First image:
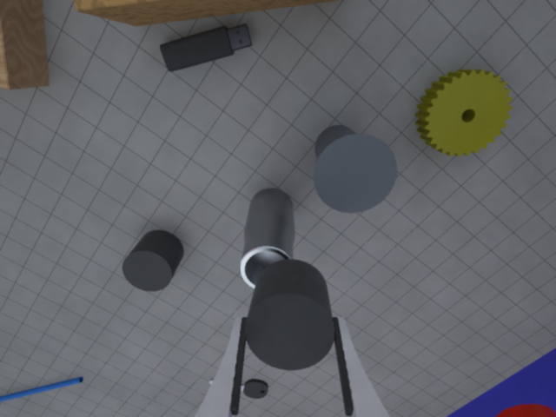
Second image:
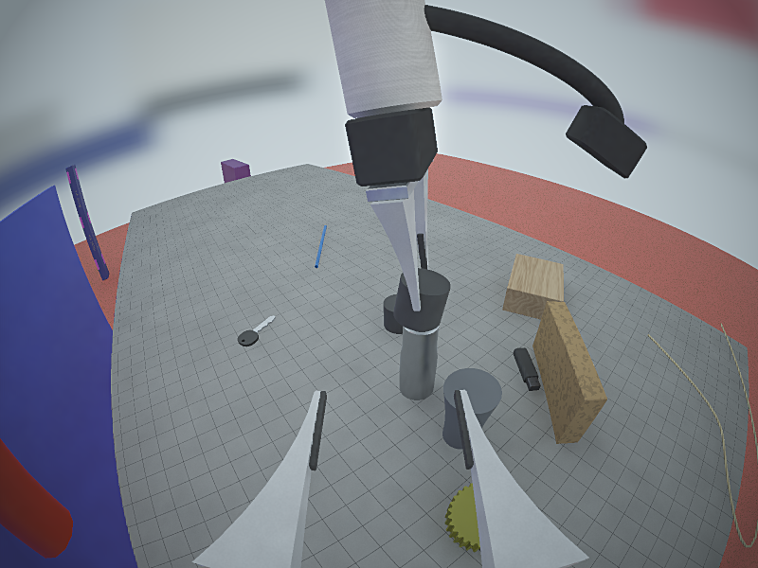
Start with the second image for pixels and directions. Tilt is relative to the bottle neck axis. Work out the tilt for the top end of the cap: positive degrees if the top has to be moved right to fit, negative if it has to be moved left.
-9°
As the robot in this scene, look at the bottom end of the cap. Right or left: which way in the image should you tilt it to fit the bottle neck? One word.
right
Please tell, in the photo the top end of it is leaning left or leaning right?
right
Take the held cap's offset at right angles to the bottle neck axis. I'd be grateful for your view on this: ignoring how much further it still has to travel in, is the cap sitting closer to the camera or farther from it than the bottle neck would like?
closer
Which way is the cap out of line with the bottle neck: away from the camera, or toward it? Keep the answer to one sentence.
It is out of line toward the camera.
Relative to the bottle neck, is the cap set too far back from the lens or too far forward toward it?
Too far forward toward the lens, 11 mm.
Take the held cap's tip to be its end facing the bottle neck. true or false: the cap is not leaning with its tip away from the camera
true
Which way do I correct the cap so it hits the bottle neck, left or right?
right
